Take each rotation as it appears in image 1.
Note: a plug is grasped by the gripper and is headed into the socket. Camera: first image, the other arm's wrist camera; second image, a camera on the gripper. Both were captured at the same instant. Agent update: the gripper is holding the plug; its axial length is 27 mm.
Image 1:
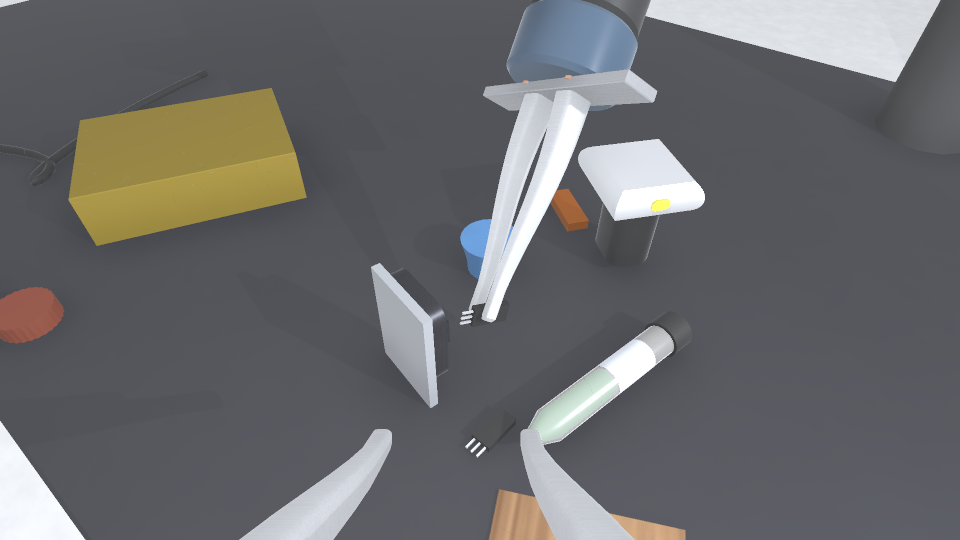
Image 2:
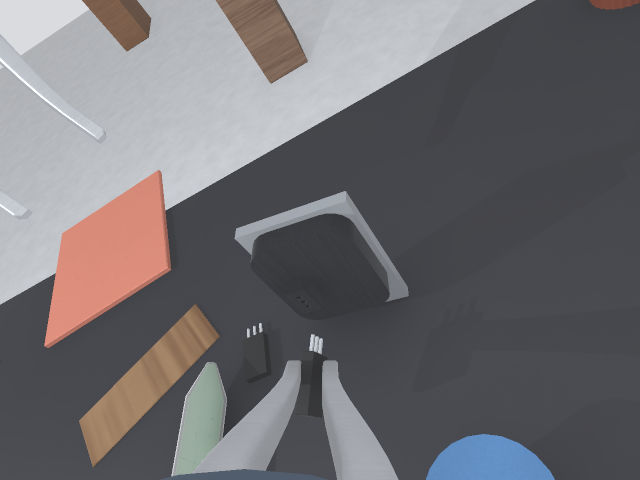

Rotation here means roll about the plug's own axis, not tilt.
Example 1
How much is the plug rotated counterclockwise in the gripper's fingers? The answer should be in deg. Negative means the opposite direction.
-24

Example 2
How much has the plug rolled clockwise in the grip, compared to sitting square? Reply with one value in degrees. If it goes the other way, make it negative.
24
